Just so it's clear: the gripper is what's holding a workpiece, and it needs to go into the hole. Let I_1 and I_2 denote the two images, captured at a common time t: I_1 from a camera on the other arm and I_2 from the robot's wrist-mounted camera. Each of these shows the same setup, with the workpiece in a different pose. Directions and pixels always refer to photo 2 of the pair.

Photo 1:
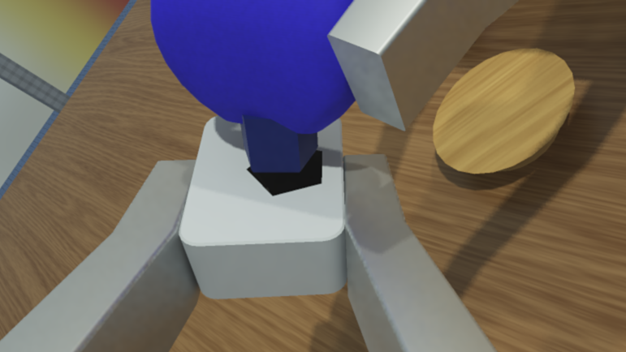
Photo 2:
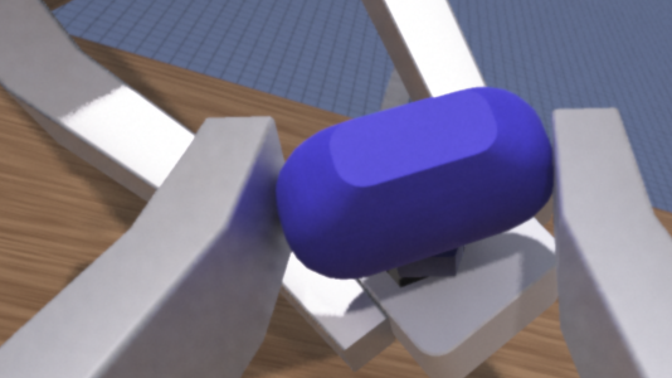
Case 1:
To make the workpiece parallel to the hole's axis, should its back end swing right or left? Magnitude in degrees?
3° left

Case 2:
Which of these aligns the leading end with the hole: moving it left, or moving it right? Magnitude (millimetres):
2 mm left

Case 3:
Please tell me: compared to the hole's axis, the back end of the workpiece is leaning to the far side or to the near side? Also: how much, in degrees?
8° to the near side

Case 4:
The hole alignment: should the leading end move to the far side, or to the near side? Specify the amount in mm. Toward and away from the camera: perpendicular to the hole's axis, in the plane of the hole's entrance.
1 mm to the far side

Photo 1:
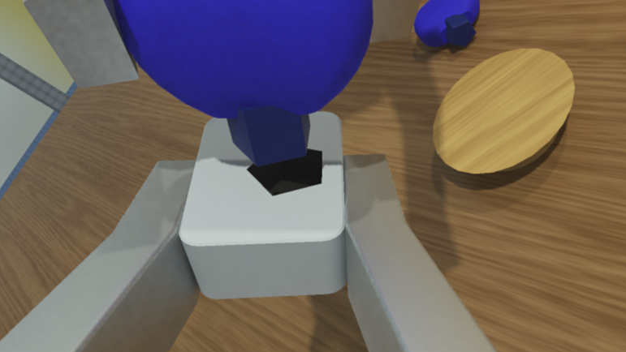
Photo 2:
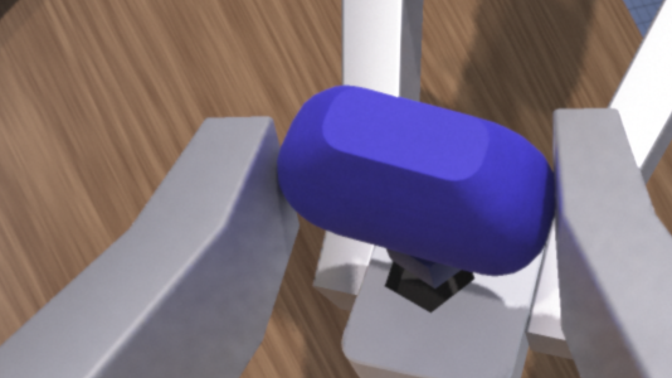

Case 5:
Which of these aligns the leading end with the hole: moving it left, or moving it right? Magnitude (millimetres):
2 mm left

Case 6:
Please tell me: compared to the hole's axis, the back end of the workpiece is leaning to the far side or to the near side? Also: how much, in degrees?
6° to the near side

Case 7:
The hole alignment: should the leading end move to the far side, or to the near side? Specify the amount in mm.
0 mm

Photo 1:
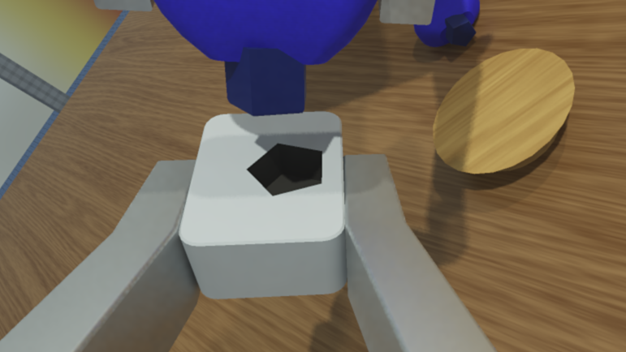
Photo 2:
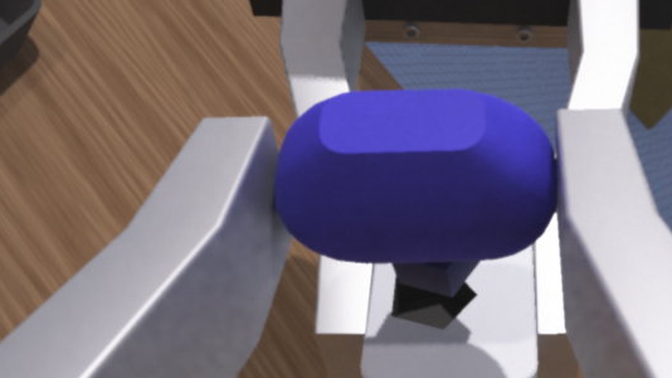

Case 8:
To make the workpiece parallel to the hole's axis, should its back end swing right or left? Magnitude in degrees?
5° right

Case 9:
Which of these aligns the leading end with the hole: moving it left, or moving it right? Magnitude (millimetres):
2 mm left

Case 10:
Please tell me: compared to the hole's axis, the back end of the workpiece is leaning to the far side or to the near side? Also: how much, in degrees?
17° to the near side

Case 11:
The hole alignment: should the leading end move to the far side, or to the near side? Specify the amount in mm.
3 mm to the far side

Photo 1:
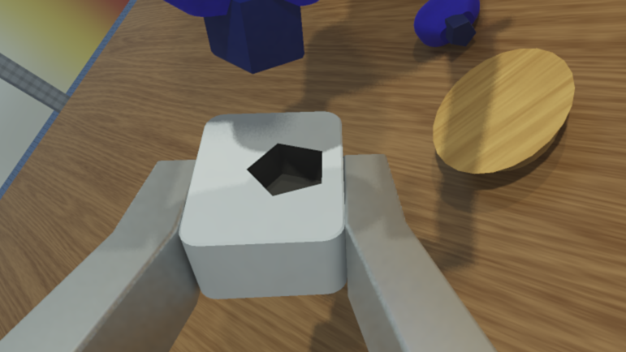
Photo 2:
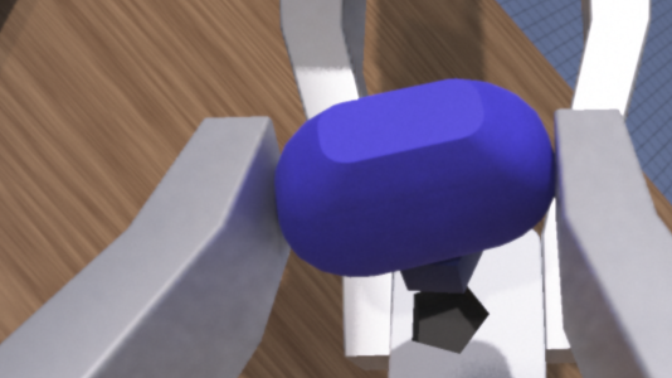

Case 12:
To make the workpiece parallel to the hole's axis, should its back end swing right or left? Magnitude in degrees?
0°

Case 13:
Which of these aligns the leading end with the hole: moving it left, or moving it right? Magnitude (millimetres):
2 mm left

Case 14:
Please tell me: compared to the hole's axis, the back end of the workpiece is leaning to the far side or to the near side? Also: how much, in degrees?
0°

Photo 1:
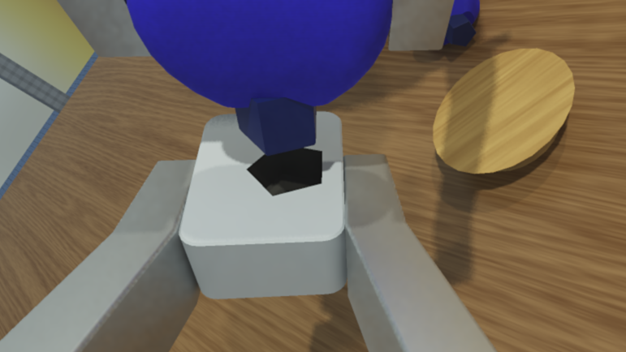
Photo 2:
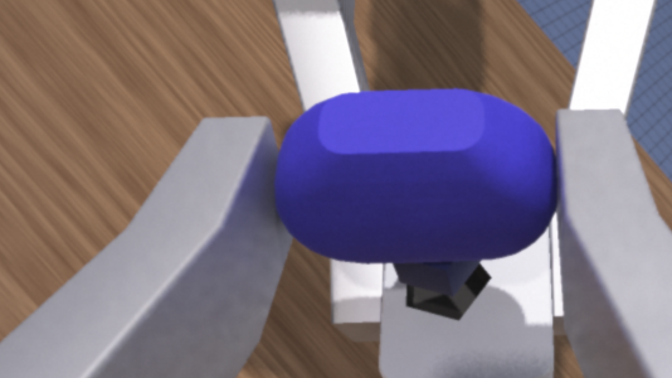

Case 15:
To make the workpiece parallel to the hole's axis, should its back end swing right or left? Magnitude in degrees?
0°

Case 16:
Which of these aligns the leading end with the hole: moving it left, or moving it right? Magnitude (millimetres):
0 mm

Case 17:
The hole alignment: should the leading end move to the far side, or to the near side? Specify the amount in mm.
0 mm

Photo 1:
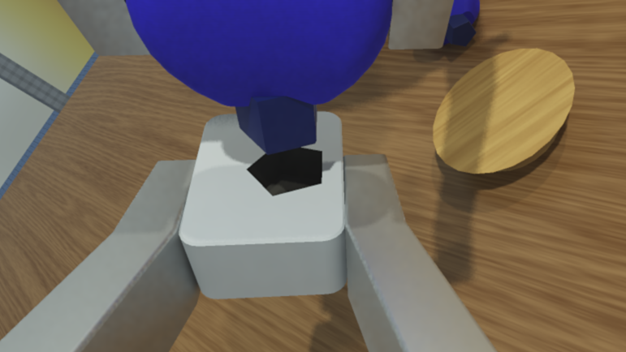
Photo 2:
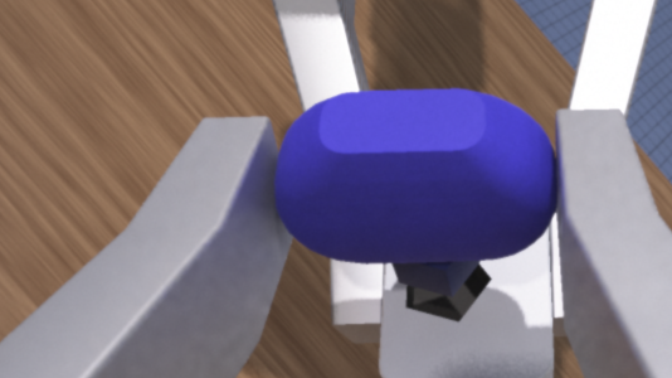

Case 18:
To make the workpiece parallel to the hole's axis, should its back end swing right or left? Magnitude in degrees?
0°

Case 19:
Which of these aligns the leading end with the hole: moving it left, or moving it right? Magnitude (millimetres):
0 mm

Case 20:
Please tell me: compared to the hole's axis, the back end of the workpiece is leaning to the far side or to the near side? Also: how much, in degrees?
0°

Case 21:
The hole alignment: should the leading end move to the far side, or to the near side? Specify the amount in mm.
0 mm
